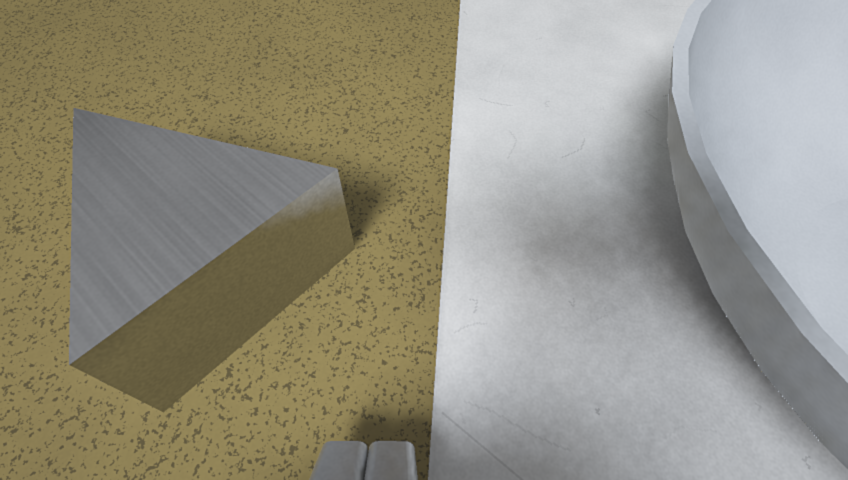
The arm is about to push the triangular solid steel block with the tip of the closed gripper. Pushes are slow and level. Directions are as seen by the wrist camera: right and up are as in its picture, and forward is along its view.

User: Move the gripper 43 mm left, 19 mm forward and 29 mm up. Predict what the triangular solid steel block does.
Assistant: It slides, and turns clockwise by about 25° (seen from above).
